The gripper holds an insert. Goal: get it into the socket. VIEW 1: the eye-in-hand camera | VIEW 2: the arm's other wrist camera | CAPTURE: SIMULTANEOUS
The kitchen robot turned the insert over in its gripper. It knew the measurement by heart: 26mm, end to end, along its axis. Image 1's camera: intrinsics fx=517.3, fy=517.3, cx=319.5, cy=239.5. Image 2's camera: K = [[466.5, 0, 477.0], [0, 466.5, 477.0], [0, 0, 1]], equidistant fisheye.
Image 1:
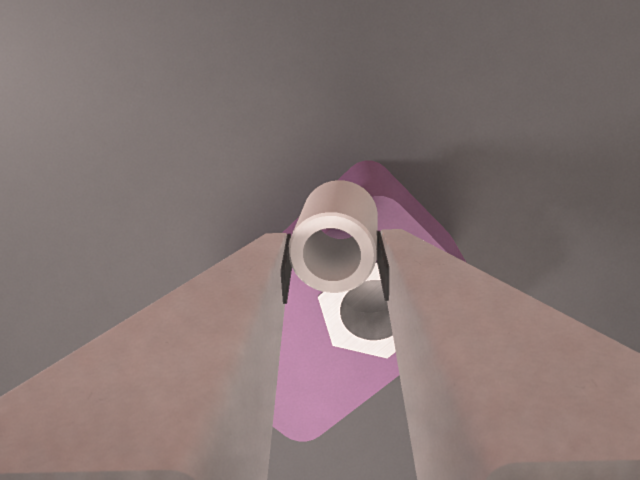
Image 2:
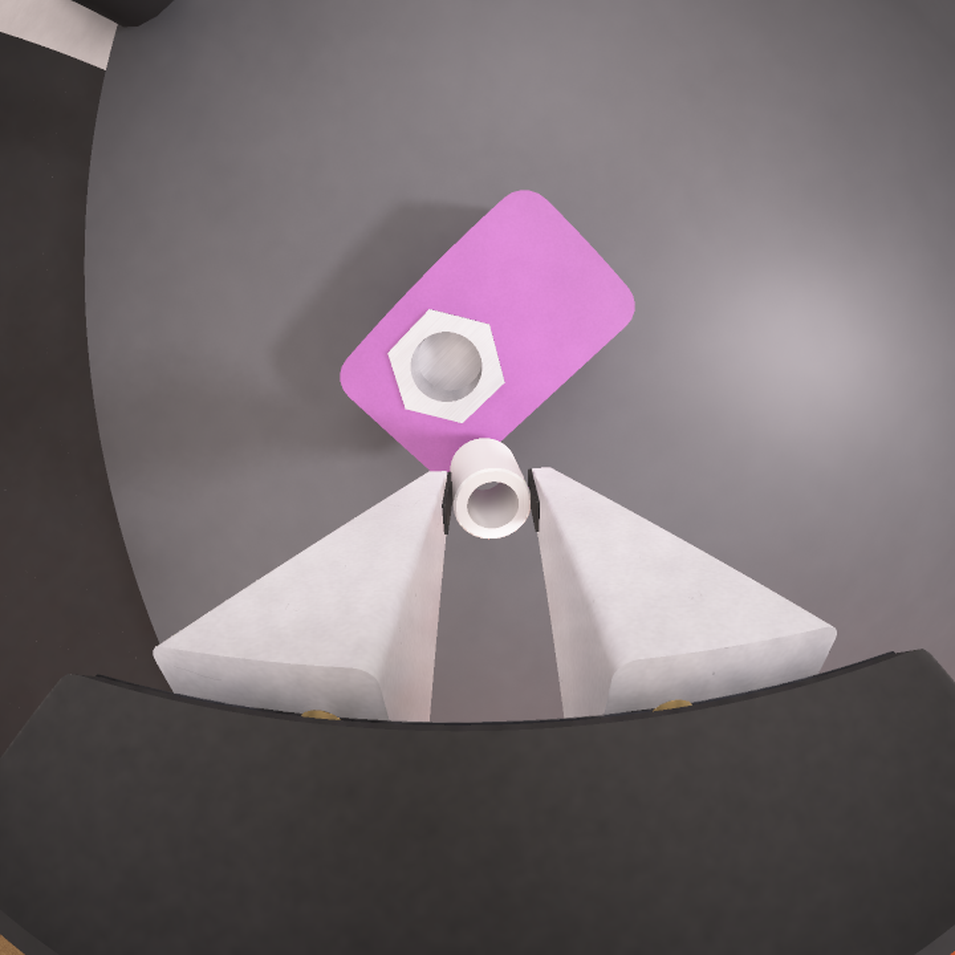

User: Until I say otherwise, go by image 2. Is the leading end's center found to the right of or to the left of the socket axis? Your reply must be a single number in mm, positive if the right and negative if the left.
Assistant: 15.7
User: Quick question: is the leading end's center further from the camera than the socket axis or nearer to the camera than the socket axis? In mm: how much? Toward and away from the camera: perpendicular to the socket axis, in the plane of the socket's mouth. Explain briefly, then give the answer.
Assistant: Image 2: leading end at x=483, y=469, socket at x=446, y=367
Image 1: leading end at x=340, y=216, socket at x=374, y=310
Let g be the gap along the axis, d the offset away from image 2's camera, and s the offset to the right in image 2
s ≈ 15.7 mm
In image 2 it looks 24.3 mm out along the axis: 0.18 g + 0.94 d - 0.3 s = 24.3
In image 1 it looks -27.6 mm out along the axis: 0.52 g - 0.81 d - 0.27 s = -27.6
Solving: g = 2.4 mm, d = 30.4 mm
Answer: Further, 30.4 mm
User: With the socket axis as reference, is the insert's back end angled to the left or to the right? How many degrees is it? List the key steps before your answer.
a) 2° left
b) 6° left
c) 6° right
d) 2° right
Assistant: Leading end at x=483, y=469
20 mm back along its center line: x=490, y=496
If it were straight, that would be at x=483, y=496
The difference has a component of 7.0 px to the right
At about 3.58 px/mm, that's 7.0 / 3.58 = 2.0 mm
Its back end leans asin(2.0 / 20) = 6° that way, so its leading end points to the left
Answer: c
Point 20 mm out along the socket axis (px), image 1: x=381, y=348
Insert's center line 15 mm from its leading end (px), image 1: x=335, y=236
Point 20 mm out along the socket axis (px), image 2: x=440, y=379
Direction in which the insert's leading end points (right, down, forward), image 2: [-0.09, -0.38, 0.92]
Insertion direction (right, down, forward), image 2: [0.01, -0.39, 0.92]
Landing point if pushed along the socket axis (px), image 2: x=483, y=466
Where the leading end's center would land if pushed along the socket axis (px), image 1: x=339, y=213
